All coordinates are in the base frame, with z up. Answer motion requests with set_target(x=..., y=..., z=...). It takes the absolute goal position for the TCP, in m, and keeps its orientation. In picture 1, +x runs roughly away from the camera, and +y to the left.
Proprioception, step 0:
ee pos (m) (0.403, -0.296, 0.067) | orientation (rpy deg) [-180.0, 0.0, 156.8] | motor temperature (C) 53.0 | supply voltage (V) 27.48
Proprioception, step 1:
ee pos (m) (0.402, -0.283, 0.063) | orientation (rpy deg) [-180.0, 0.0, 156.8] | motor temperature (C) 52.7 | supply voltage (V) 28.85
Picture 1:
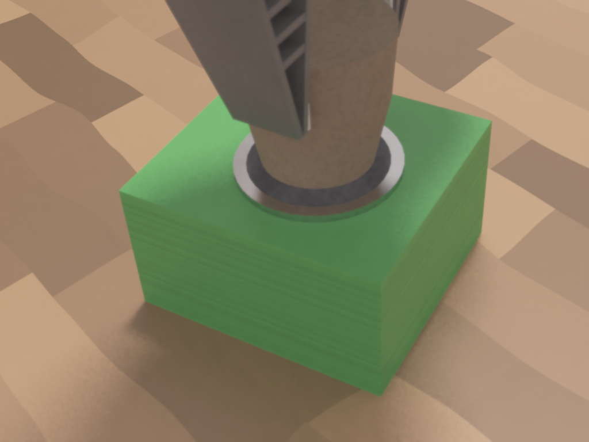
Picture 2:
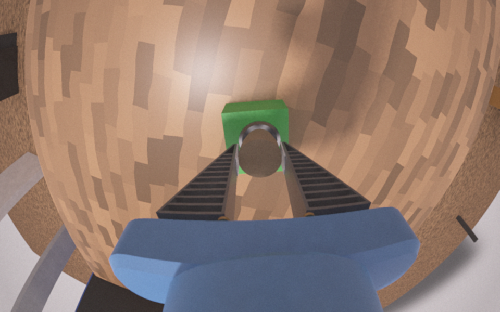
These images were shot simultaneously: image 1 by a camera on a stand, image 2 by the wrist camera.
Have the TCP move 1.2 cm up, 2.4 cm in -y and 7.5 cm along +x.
set_target(x=0.477, y=-0.307, z=0.075)
